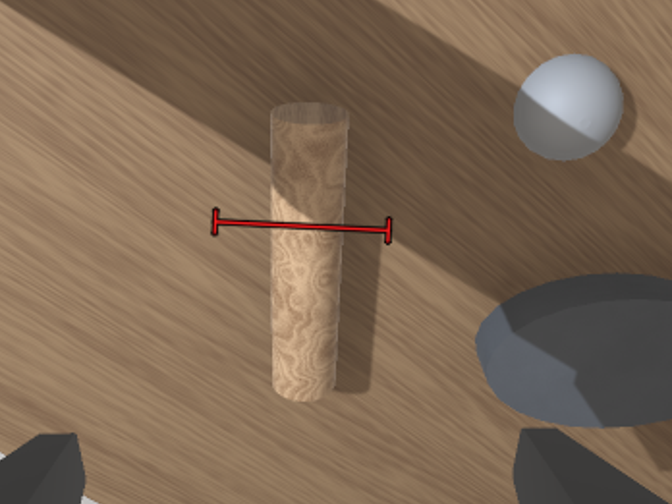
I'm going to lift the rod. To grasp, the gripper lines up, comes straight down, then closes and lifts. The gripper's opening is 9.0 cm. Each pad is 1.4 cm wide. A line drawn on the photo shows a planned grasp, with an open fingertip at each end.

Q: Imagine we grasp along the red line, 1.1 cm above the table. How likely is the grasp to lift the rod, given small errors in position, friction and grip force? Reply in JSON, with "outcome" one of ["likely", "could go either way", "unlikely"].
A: {"outcome": "likely"}
